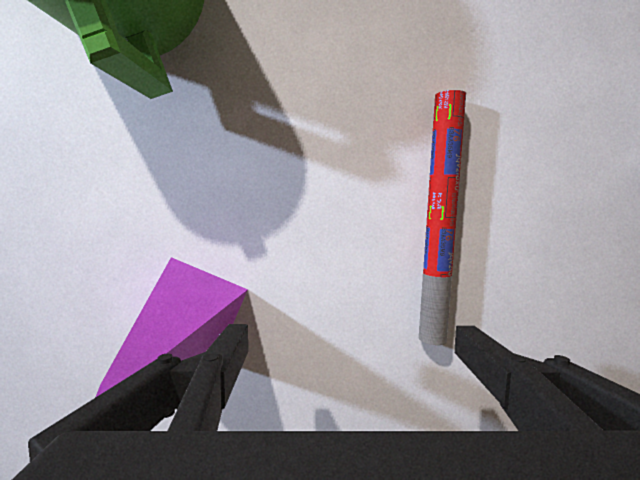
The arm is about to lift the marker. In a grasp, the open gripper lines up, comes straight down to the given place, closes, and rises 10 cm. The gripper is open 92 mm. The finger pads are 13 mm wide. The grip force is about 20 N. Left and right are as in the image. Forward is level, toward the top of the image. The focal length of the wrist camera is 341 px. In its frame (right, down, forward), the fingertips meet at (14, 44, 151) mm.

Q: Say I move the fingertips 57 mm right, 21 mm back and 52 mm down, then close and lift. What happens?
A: It's held firmly, and lifts cleanly.

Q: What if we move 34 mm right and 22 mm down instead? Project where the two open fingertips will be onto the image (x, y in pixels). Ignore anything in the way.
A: (323, 319) and (503, 321)

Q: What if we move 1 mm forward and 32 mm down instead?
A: (259, 310) and (430, 311)
